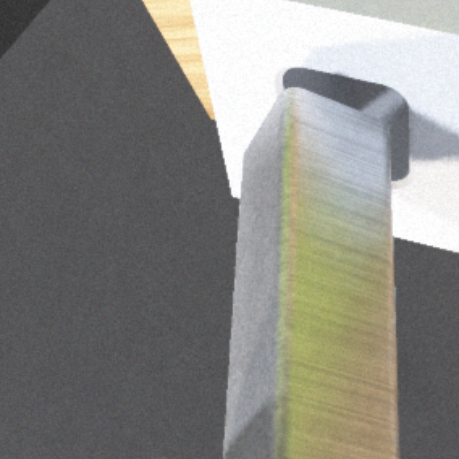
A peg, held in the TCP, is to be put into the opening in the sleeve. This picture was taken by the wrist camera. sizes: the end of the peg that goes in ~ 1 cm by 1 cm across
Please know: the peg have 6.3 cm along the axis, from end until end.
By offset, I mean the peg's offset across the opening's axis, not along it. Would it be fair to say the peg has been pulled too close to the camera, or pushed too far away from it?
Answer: pulled

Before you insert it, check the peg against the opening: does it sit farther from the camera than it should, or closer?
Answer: Closer

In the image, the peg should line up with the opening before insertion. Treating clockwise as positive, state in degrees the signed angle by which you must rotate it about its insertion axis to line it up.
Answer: -31°

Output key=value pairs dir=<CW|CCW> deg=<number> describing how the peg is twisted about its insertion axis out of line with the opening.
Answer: dir=CW deg=31

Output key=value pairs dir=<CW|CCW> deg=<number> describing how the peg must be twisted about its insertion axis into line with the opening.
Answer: dir=CCW deg=31

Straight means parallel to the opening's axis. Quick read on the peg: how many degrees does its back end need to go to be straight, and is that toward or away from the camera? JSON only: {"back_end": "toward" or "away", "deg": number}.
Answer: {"back_end": "away", "deg": 10}

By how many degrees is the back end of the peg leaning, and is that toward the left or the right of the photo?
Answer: 18°, toward the right.

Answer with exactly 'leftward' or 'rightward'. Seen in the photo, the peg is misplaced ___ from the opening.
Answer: leftward

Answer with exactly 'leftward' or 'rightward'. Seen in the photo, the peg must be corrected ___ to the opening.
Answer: rightward

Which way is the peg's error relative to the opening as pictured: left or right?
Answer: Left
